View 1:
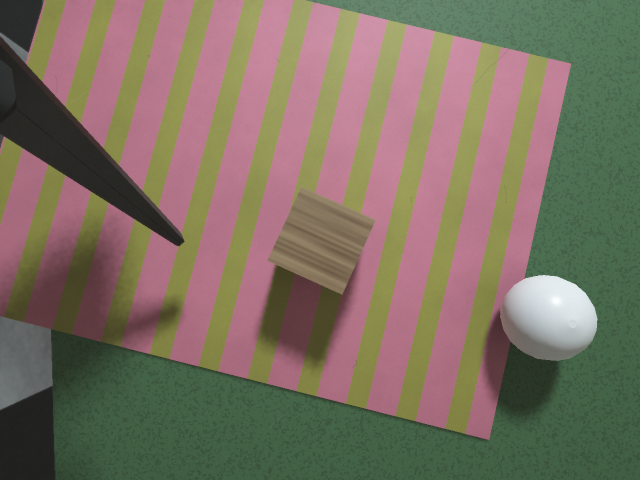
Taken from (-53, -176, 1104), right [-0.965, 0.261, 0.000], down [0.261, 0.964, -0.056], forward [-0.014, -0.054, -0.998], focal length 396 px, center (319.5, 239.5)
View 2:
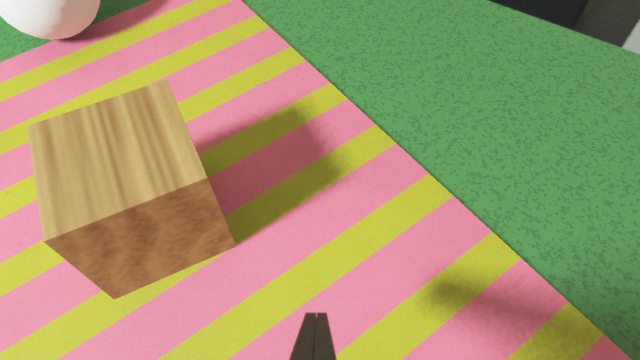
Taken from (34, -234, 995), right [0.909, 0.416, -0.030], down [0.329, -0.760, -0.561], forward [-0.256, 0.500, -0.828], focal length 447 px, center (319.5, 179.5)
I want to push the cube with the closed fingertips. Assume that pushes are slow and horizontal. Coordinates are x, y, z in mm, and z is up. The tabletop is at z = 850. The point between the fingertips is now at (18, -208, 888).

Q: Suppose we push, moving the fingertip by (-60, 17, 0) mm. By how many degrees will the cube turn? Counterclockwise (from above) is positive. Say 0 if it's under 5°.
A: 0

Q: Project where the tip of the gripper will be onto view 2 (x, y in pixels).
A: (153, 187)
